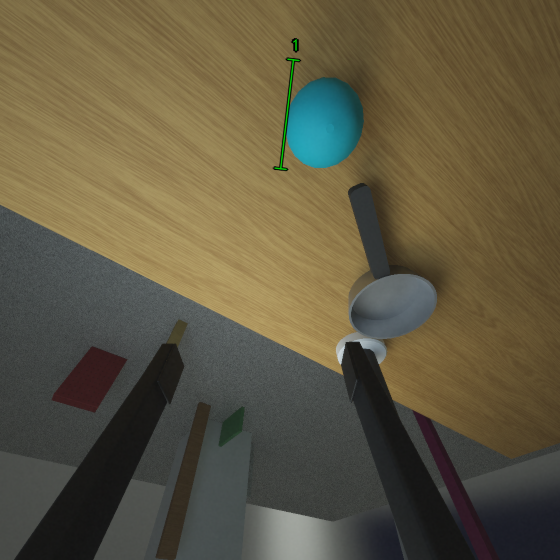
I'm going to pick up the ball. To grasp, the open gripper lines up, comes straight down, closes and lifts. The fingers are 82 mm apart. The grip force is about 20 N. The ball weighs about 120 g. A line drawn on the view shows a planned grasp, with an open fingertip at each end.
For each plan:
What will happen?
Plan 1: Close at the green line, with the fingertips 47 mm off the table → It slips out as the fingers close.
